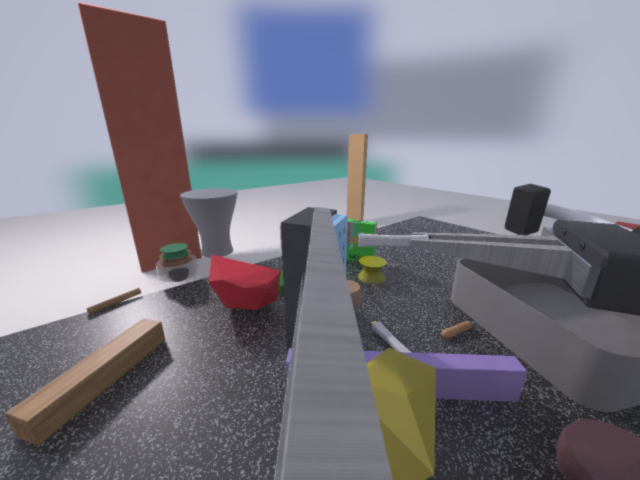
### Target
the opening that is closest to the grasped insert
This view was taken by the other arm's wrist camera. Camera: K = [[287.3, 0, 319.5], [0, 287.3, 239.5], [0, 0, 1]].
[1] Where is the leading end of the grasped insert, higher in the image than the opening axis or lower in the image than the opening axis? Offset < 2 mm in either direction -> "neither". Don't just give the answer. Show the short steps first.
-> Tip at (351, 239), opening at (340, 234)
Gap along the axis ≈ 11.0 mm
Pushed straight in, it lands at (340, 238)
Its miss has a component of 3.9 px toward the bottom of the picture
Scale that way ≈ 1.09 px/mm
Offset = 3.9 / 1.09 = 3.6 mm
So: Lower
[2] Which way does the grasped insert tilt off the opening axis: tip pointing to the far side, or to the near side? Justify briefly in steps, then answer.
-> If it were straight, the grasped insert would be seen about 77° from end-on
It's seen about 97° from end-on
Its rear end leans 97 - 77 = 20° to the far side, so its tip points to the near side
So: Near side
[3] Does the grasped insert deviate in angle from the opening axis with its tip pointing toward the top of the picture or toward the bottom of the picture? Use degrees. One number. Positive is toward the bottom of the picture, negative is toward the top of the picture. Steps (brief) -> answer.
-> Tip at (351, 239)
50 mm back along its center line: (406, 240)
If it were straight, that would be at (408, 247)
The difference has a component of 5.8 px toward the top of the picture
At about 1.13 px/mm, that's 5.8 / 1.13 = 5.1 mm
Its rear end leans asin(5.1 / 50) = 6° that way, so its tip points toward the bottom of the picture
So: 6
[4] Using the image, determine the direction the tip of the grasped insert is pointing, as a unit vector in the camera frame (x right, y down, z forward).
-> [-1.00, -0.02, -0.02]
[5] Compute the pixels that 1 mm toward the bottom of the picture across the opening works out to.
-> 1.1
